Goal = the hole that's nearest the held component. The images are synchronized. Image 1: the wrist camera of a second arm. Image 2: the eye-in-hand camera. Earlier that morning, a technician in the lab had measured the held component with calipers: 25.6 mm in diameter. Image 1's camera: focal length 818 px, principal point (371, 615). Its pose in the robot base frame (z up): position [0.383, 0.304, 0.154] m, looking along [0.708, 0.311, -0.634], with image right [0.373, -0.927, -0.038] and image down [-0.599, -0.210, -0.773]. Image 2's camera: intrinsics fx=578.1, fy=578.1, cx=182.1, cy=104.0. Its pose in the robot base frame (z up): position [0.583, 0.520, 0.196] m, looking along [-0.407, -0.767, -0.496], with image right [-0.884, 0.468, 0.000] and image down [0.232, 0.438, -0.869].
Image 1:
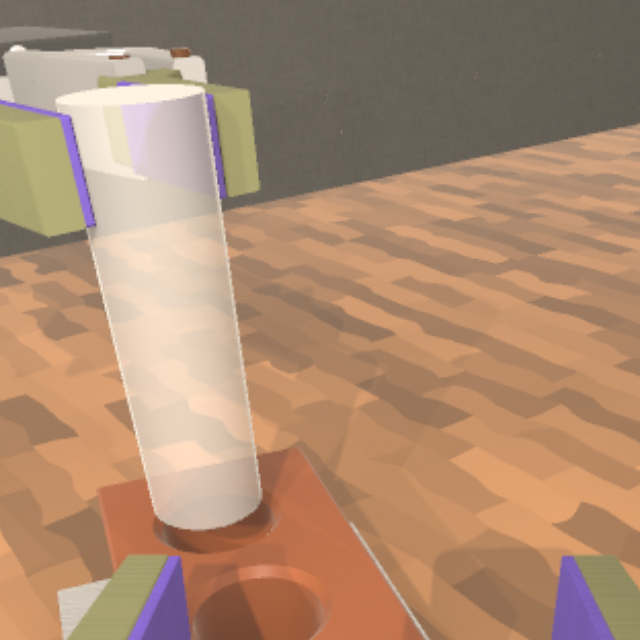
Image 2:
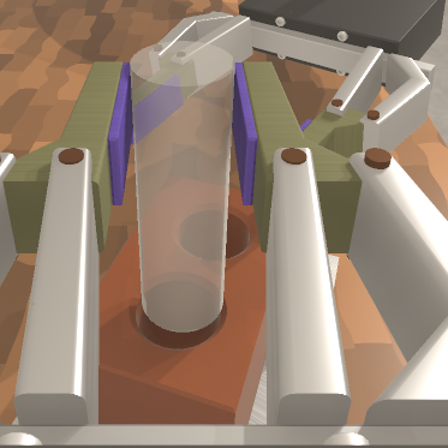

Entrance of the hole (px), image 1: (217, 516)
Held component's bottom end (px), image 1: (208, 503)
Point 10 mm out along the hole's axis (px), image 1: (211, 480)
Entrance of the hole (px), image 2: (178, 308)
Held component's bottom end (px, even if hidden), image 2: (182, 300)
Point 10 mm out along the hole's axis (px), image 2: (177, 285)
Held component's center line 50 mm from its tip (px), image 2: (182, 171)
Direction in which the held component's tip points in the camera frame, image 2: [0.00, 0.87, 0.50]
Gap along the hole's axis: 4.0 mm
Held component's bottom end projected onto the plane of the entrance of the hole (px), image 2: (182, 309)
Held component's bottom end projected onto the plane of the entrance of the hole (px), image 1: (211, 517)
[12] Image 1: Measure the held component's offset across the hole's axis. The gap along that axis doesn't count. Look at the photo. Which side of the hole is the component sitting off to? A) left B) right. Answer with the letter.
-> A
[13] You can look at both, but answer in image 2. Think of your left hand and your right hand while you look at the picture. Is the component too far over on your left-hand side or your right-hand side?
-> It's too far over on the right-hand side.
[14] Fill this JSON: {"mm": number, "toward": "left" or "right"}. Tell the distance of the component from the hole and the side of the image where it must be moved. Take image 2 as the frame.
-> {"mm": 1.4, "toward": "left"}
